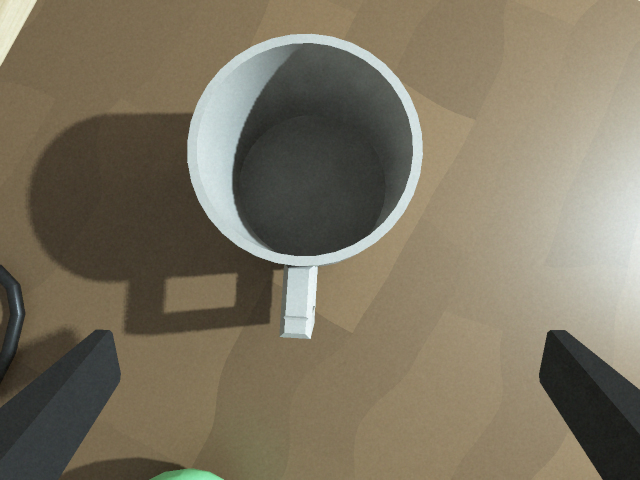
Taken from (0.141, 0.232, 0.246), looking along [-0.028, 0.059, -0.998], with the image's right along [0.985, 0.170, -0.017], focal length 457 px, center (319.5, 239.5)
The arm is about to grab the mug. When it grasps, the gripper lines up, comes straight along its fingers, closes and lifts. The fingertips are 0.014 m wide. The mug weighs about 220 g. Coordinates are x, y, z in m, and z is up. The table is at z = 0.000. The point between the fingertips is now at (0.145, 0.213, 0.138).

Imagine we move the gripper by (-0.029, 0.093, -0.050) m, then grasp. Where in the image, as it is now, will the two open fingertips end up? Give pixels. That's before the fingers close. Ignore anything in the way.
(152, 52) and (430, 49)

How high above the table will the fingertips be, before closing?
0.088 m

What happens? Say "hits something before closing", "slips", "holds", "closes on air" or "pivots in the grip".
closes on air

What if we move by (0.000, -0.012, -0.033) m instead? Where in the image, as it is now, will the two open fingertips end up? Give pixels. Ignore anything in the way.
(158, 373) and (485, 374)

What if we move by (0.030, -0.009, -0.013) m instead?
(246, 401) and (633, 402)

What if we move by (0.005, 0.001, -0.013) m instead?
(157, 342) and (537, 342)

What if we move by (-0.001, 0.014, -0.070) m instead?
(203, 283) and (458, 283)

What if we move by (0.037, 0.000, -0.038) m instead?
(285, 351) and (603, 352)

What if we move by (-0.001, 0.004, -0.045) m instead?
(178, 317) and (476, 316)
